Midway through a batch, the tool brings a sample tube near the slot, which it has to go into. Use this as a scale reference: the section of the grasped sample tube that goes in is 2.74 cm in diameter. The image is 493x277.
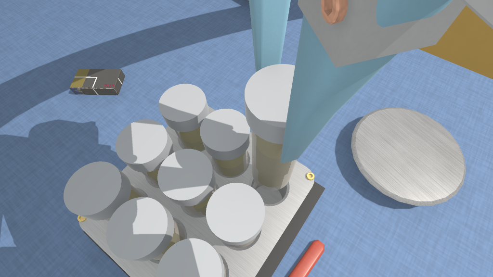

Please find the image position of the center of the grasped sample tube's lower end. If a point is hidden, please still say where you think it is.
(271, 172)

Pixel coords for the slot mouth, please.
(269, 185)

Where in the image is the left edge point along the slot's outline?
(251, 182)

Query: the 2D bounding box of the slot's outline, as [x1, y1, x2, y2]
[251, 169, 287, 203]

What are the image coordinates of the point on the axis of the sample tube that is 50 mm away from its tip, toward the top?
(277, 138)

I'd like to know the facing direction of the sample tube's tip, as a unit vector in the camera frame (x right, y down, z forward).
[0.01, 0.48, 0.88]

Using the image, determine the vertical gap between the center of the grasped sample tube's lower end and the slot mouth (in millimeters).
21 mm

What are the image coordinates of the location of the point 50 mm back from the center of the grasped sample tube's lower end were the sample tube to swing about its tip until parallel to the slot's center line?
(277, 138)

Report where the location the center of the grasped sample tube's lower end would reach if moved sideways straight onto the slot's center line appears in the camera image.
(270, 176)

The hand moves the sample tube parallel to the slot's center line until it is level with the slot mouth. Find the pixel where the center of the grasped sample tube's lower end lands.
(269, 182)

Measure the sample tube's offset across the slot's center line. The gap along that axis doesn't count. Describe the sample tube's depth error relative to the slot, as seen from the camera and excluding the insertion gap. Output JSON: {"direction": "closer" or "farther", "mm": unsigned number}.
{"direction": "farther", "mm": 3}

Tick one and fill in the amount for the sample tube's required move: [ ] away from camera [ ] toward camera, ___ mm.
Toward camera, 3 mm
